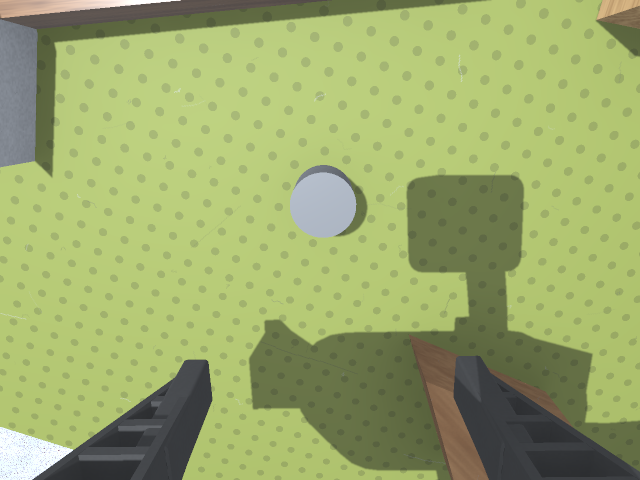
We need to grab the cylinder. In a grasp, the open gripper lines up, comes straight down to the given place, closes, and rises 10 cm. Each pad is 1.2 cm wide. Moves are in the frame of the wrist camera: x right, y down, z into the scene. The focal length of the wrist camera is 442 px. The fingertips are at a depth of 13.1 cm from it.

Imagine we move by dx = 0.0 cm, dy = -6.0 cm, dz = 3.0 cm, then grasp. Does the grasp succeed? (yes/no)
yes

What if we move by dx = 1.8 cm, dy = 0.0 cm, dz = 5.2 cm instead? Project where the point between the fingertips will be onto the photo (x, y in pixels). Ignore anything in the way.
[372, 339]

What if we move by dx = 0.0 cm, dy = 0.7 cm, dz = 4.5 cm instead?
[328, 362]

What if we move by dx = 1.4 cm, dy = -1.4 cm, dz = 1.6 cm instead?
[372, 320]
